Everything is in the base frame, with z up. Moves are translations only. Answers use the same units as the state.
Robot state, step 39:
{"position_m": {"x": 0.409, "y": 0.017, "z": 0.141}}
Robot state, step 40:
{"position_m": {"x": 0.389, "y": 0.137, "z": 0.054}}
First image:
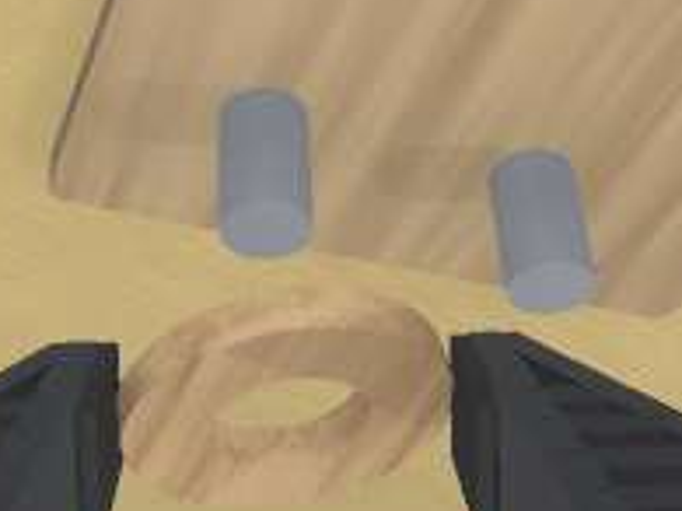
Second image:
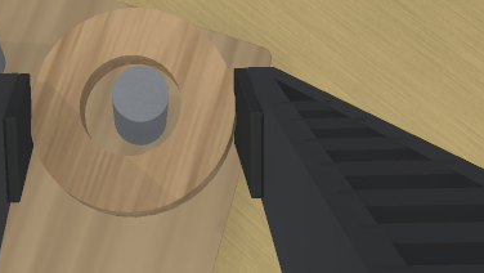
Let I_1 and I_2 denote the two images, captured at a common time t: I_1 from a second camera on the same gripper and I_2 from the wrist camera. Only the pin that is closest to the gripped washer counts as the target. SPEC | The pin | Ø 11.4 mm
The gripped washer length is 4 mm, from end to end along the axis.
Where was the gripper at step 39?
{"x": 0.409, "y": 0.017, "z": 0.141}
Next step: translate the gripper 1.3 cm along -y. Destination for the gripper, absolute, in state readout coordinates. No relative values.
{"x": 0.389, "y": 0.124, "z": 0.054}
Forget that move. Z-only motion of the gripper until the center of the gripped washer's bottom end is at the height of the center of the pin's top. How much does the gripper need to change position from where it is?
{"x": 0.000, "y": 0.000, "z": -0.029}
